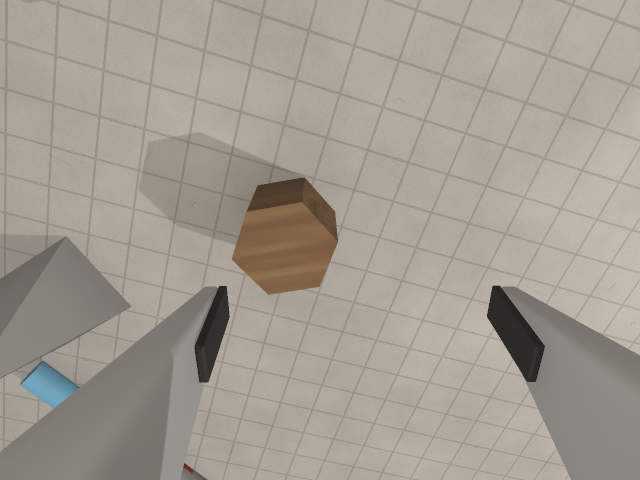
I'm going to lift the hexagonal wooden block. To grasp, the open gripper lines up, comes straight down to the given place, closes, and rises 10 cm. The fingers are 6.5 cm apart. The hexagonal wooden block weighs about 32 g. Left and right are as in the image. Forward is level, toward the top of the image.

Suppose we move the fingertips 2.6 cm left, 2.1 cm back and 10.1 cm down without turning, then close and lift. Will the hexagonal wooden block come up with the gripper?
Yes

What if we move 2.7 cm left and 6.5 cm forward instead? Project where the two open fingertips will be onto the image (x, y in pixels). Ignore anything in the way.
(57, 5) and (402, 6)
